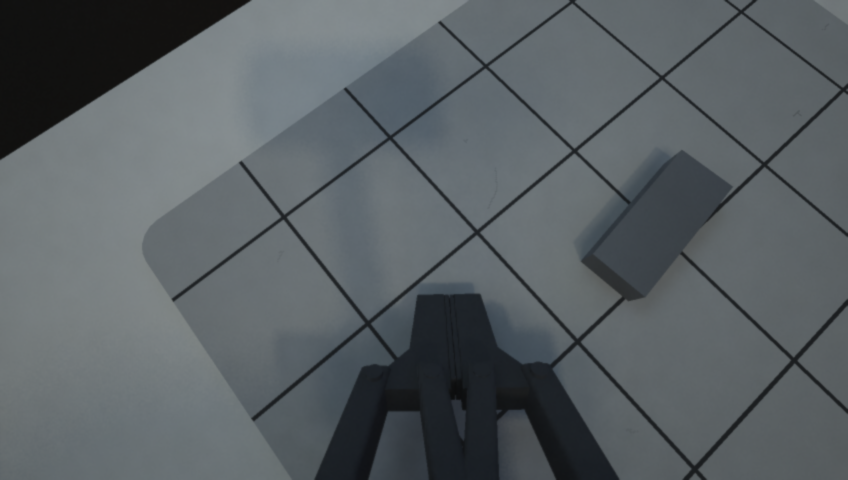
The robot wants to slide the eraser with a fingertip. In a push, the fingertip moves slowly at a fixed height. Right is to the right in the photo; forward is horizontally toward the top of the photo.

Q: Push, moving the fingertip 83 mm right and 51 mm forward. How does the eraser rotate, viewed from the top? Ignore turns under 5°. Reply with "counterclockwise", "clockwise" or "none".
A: clockwise

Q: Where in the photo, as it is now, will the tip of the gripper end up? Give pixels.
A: (667, 166)

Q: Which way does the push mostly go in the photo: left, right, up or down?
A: right

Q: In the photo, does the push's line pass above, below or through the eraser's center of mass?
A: Above it
